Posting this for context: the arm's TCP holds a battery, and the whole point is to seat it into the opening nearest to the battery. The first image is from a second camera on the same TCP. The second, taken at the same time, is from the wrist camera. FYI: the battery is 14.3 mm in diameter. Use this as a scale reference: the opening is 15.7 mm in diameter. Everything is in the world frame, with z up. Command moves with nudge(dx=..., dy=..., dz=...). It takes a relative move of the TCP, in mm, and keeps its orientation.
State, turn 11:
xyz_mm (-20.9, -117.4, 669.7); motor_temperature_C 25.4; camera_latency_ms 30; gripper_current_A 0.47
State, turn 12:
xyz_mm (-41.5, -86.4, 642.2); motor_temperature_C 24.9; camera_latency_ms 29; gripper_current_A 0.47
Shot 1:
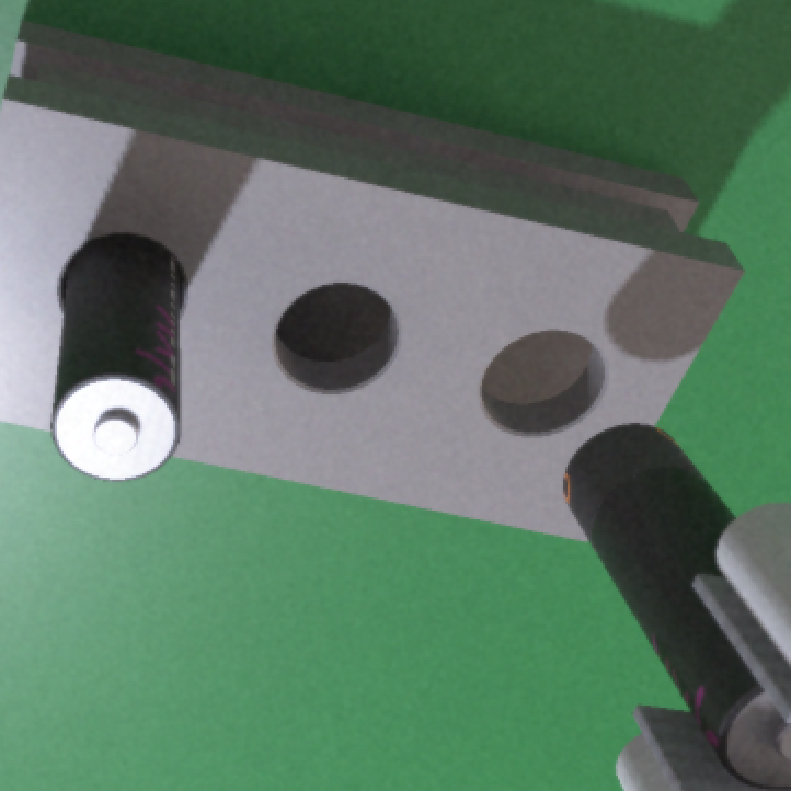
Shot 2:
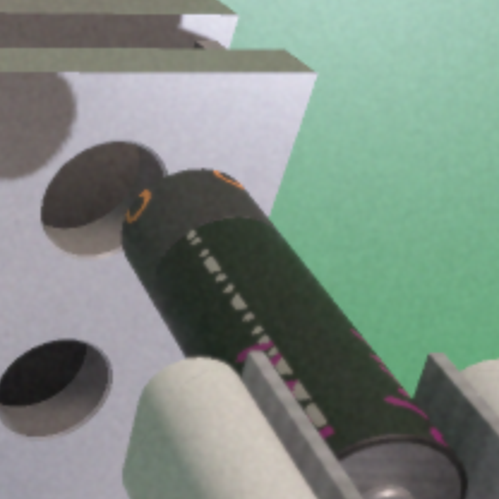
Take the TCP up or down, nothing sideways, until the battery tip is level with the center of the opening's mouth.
nudge(dx=0.0, dy=0.0, dz=-17.8)
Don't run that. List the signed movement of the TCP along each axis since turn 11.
(-20.6, 31.0, -27.5)
